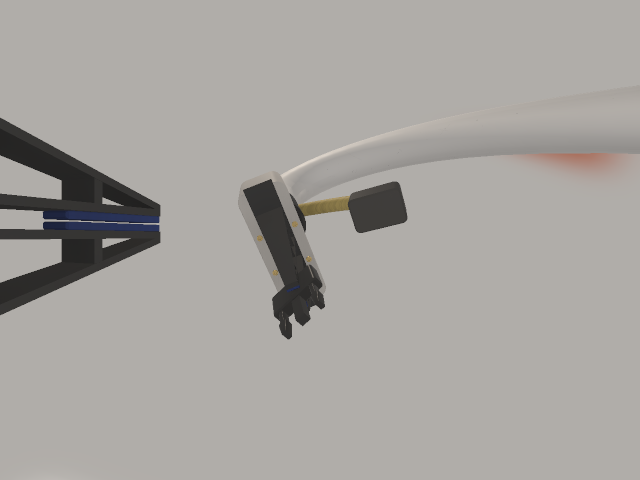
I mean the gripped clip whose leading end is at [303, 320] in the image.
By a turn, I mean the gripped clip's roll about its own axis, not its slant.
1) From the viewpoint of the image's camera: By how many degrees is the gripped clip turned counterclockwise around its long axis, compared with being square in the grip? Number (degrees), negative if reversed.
23
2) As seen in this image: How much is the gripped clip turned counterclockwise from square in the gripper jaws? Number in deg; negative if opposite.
23
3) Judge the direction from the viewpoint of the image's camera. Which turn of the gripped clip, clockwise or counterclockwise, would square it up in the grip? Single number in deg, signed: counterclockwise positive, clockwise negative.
-23
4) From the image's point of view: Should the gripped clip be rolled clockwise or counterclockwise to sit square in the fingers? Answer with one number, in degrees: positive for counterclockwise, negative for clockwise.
-23
